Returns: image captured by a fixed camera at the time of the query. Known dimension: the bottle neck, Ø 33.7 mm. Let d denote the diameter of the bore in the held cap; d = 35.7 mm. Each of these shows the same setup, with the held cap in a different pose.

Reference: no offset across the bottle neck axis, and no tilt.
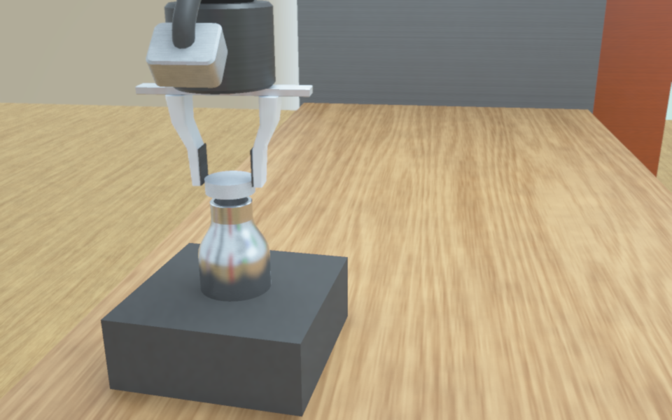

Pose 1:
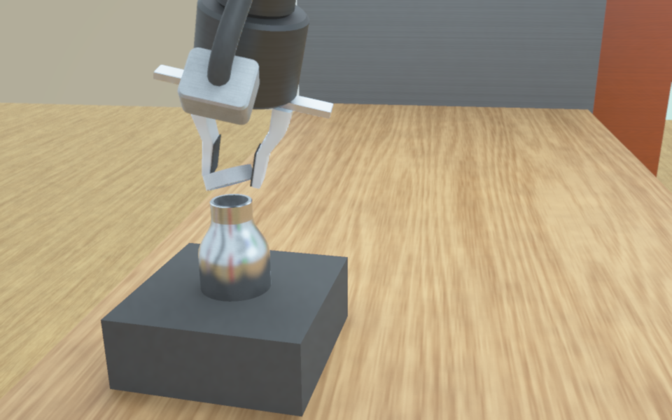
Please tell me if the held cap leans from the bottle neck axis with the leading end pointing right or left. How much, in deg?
right, 12°

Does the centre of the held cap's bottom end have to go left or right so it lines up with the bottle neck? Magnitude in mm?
left, 0.5 mm

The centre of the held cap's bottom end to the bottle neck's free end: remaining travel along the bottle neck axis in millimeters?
12.0 mm
